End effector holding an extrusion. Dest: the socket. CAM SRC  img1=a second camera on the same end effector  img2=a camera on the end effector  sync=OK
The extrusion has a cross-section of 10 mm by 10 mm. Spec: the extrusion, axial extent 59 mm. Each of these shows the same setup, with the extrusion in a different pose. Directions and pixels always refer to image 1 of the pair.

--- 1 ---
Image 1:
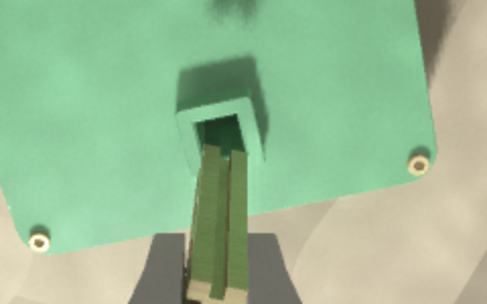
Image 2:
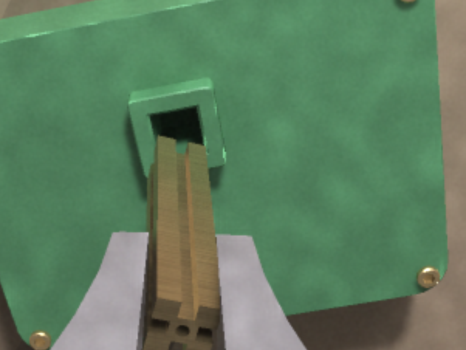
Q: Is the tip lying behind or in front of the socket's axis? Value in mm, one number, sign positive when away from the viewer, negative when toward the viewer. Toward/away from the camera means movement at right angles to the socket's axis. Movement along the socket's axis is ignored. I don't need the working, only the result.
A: 0.3

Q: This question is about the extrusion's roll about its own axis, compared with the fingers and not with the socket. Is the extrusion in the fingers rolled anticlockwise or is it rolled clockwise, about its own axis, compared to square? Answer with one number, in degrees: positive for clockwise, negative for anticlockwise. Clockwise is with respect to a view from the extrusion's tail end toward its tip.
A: 12

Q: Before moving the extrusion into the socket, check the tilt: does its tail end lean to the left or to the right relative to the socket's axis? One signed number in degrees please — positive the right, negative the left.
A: -2
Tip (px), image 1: (221, 167)
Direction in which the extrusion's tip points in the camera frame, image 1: [0.03, -0.34, 0.94]

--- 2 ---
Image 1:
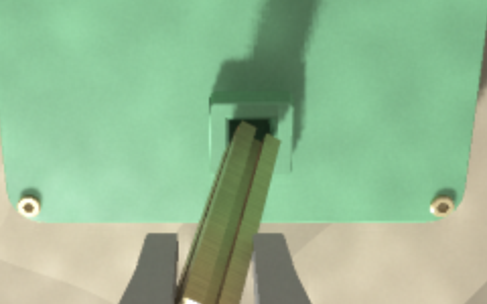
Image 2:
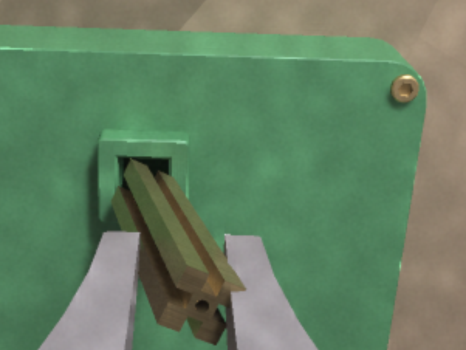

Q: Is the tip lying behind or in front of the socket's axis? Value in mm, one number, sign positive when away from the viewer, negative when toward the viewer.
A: -0.1

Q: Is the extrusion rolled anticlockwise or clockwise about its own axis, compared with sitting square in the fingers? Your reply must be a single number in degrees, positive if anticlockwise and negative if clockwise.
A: -25

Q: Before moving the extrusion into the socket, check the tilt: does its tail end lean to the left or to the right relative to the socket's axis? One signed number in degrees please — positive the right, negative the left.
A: -12
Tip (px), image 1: (251, 146)
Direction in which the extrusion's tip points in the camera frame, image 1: [0.19, -0.49, 0.85]

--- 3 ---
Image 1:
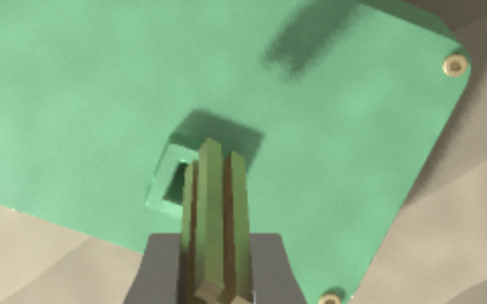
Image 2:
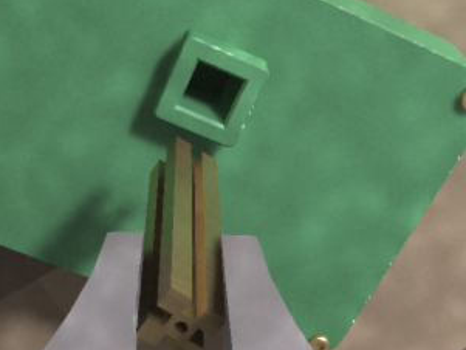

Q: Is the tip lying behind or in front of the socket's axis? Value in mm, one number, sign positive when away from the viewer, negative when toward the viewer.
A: -12.0

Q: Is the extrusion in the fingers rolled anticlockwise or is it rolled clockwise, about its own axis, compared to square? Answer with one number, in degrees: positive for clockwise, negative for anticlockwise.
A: 32

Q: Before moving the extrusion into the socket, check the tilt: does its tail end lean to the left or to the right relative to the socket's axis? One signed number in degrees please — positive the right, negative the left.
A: 0
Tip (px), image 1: (214, 164)
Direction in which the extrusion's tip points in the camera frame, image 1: [0.00, -0.37, 0.93]

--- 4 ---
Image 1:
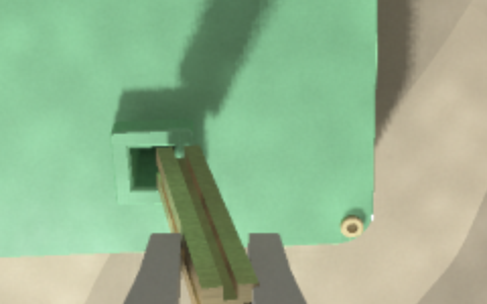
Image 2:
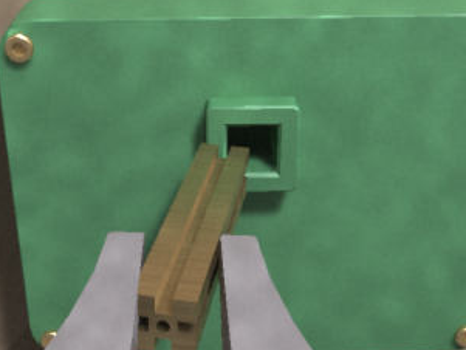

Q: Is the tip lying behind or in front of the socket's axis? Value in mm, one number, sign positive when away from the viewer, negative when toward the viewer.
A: -3.1

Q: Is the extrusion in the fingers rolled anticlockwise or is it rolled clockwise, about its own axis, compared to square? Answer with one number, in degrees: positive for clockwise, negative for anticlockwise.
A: 0

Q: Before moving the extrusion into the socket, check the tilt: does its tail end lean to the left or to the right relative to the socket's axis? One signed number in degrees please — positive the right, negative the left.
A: 11
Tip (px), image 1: (178, 166)
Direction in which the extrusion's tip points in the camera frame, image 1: [-0.19, -0.35, 0.92]

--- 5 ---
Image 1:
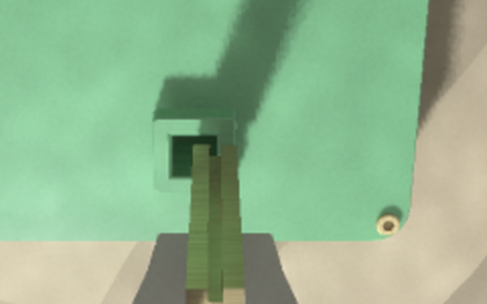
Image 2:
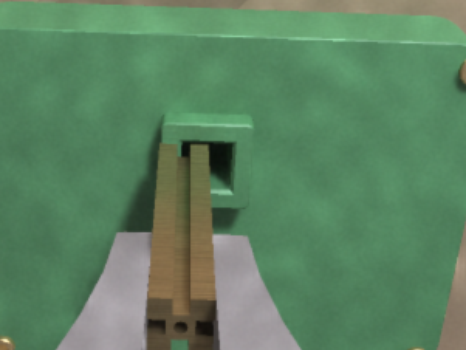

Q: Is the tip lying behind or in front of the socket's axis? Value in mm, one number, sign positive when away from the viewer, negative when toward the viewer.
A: 0.8

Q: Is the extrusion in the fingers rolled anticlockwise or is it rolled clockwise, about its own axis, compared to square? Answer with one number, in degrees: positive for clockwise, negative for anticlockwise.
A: 0

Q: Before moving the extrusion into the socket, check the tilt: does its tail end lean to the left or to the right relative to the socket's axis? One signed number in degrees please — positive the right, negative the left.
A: 0
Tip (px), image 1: (215, 164)
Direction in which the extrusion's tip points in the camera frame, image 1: [0.00, -0.37, 0.93]

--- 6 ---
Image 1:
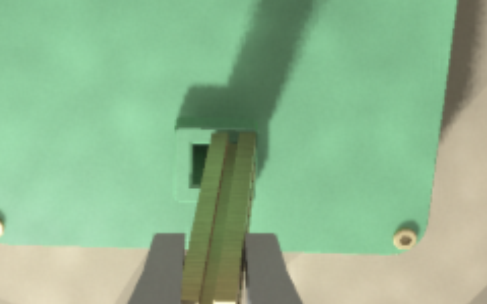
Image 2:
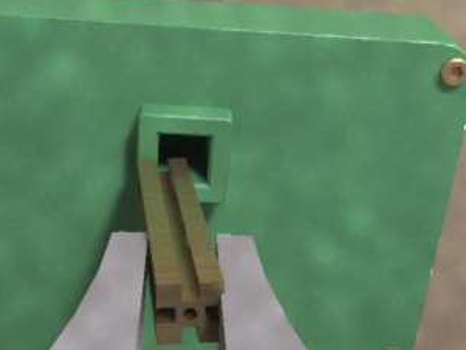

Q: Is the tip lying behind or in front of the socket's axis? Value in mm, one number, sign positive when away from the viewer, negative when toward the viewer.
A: -4.2

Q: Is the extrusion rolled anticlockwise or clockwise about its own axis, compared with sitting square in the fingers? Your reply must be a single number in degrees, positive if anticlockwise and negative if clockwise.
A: 2

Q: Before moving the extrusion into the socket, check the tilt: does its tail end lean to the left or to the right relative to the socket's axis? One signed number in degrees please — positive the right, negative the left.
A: -6
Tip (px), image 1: (234, 151)
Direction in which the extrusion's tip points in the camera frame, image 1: [0.10, -0.45, 0.89]
